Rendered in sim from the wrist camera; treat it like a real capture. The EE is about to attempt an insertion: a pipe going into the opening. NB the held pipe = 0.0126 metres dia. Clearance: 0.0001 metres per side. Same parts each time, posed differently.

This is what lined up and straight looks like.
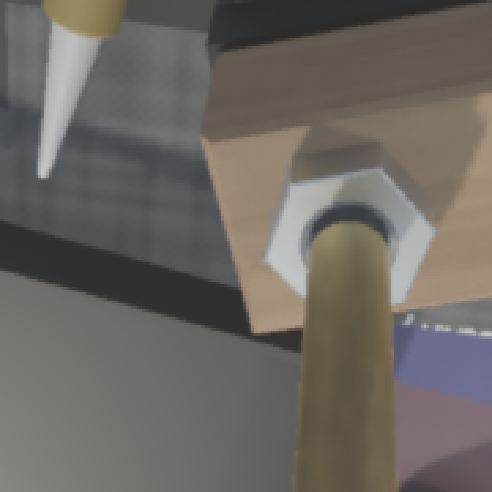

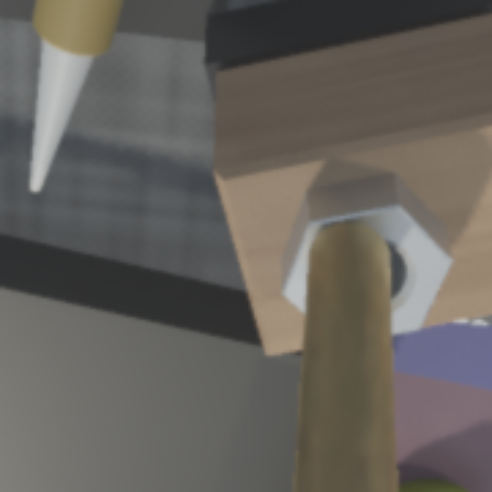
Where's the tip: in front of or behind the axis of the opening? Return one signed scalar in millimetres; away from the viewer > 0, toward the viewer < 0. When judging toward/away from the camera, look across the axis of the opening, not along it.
-5
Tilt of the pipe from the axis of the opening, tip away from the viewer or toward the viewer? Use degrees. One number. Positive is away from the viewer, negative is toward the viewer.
+5
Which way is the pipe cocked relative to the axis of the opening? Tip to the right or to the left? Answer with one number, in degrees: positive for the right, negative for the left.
+3
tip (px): (348, 259)
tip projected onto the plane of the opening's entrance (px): (348, 255)

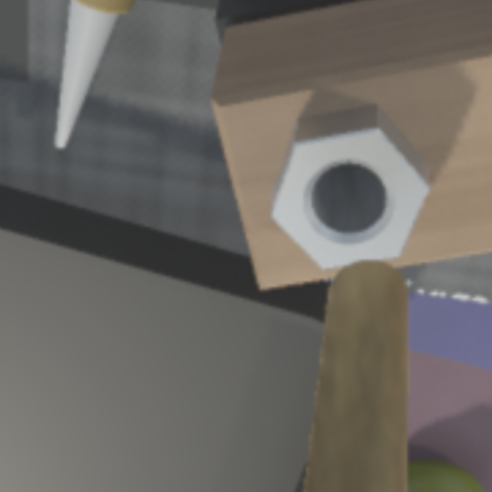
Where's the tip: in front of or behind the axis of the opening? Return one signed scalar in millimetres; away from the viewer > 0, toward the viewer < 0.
+4
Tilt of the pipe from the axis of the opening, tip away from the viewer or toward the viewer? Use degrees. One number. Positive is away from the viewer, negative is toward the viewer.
+5
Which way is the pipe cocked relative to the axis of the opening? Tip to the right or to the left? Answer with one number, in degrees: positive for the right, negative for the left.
+2
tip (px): (368, 296)
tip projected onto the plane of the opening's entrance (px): (368, 226)

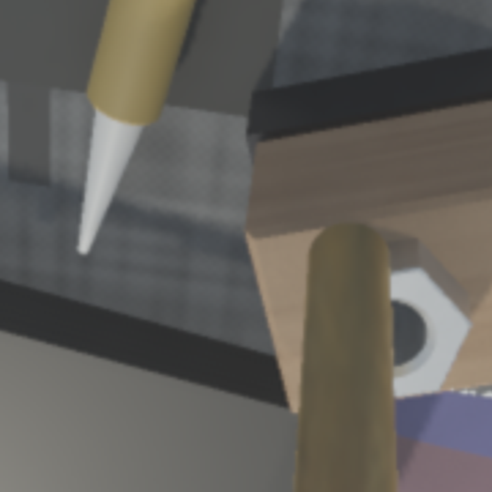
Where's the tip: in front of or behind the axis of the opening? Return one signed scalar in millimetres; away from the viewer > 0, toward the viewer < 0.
-15
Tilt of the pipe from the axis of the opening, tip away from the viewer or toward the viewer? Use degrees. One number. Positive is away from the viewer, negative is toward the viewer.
0
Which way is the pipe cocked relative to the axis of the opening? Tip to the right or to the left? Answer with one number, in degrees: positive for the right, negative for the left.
0
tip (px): (348, 259)
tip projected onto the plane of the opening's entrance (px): (348, 256)
